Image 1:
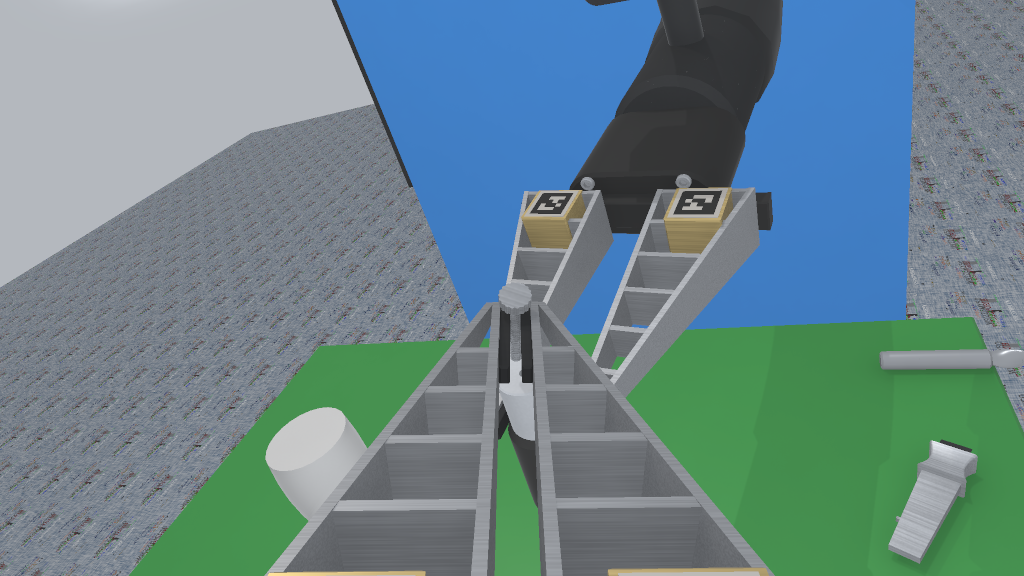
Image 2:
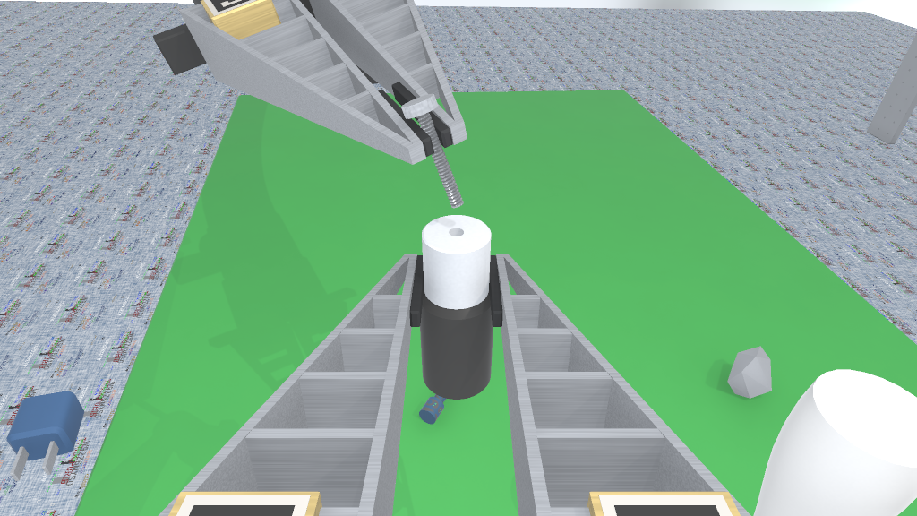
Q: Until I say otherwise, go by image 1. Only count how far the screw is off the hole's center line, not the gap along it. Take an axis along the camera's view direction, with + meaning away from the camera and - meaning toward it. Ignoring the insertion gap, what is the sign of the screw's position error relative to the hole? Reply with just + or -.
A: -

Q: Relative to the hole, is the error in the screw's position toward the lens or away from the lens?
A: Toward the lens

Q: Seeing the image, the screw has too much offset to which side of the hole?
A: The left

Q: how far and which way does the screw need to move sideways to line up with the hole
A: 1 mm right

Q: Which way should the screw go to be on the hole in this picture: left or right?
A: right

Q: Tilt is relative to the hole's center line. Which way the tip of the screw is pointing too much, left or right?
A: It points too much to the left.

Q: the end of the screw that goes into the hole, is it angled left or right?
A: left

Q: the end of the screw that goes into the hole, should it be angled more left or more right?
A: right

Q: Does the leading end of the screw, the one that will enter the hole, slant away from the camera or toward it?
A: away
